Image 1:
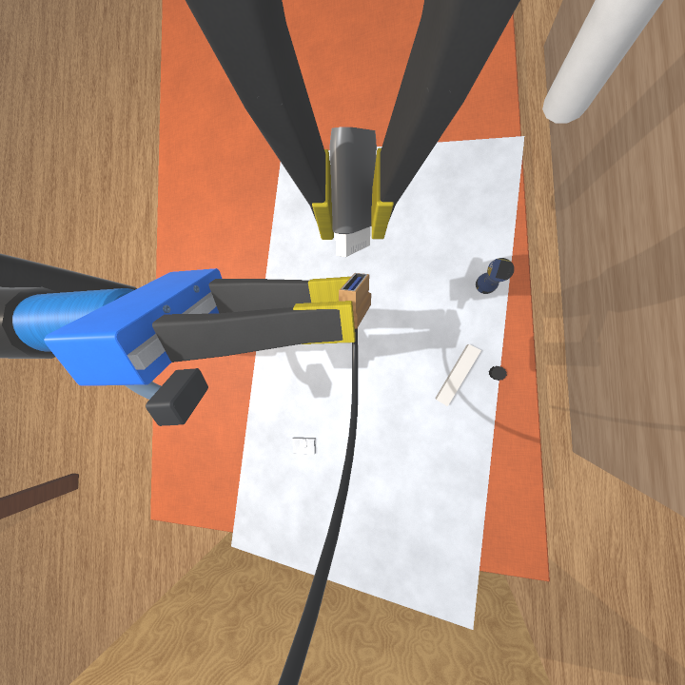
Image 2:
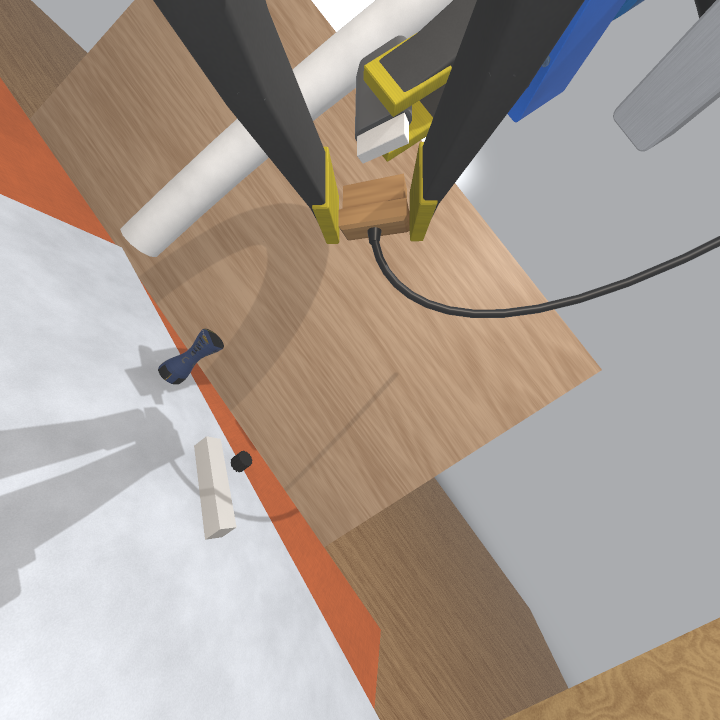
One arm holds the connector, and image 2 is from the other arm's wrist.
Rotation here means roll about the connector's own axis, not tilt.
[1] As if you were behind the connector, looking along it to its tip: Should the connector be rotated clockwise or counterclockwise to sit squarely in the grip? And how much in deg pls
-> Counterclockwise, 31°
